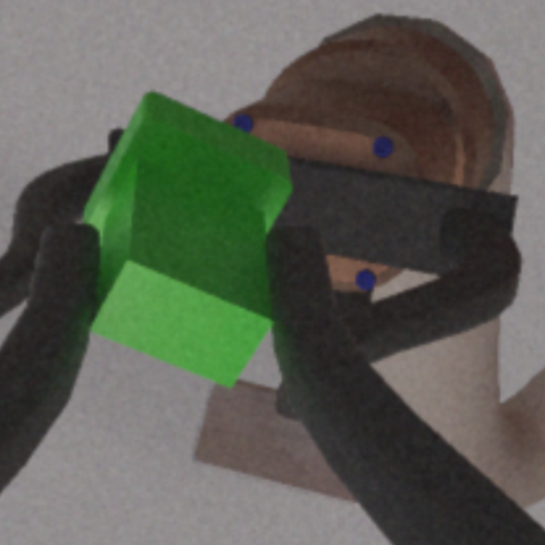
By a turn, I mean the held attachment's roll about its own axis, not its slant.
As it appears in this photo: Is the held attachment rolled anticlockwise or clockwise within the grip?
clockwise
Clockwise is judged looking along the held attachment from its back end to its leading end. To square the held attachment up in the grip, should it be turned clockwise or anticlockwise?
anticlockwise
